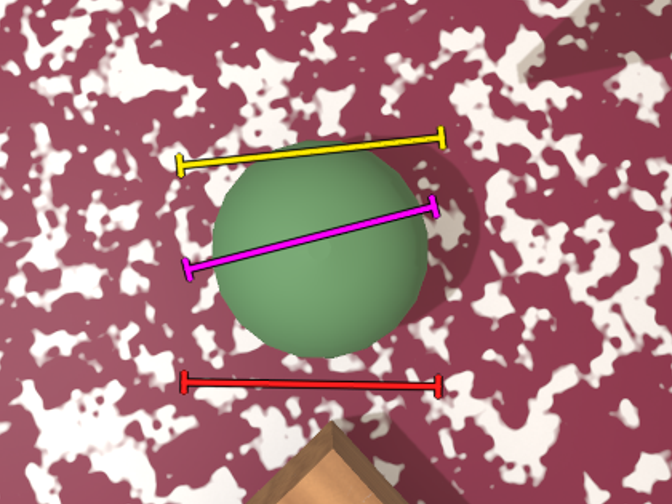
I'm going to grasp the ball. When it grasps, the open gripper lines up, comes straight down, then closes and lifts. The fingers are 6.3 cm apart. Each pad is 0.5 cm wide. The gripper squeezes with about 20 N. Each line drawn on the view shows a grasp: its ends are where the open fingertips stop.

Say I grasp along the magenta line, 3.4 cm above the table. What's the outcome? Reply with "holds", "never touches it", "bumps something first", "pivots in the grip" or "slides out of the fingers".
holds
